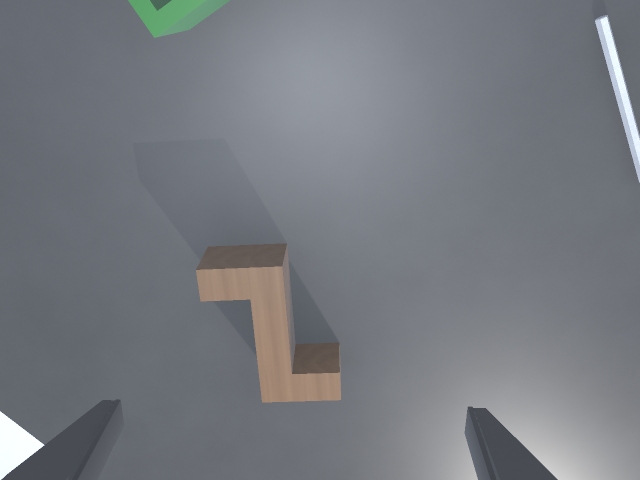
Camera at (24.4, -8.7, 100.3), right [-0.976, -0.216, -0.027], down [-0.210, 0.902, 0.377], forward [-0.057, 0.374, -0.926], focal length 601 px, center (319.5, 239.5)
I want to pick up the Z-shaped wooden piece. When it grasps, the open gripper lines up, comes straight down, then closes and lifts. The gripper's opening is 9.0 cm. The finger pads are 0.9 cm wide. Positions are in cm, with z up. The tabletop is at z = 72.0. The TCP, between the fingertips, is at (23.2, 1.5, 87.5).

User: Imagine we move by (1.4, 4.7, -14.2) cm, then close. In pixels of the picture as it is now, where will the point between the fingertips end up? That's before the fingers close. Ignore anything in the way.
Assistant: (267, 303)

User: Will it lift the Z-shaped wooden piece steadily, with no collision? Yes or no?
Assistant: Yes
